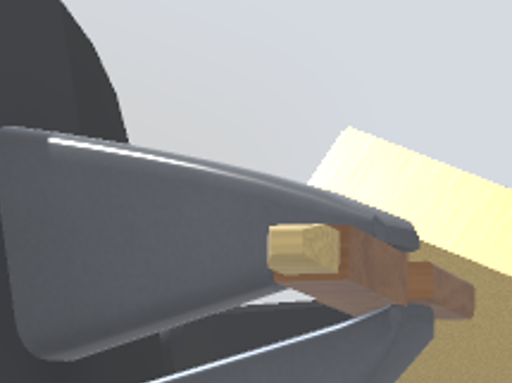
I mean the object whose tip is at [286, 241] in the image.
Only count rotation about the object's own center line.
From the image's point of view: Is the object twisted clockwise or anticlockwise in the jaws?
clockwise

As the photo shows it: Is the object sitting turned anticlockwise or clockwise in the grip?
clockwise

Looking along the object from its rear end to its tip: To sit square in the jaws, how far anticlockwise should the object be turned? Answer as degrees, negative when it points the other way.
-12.2
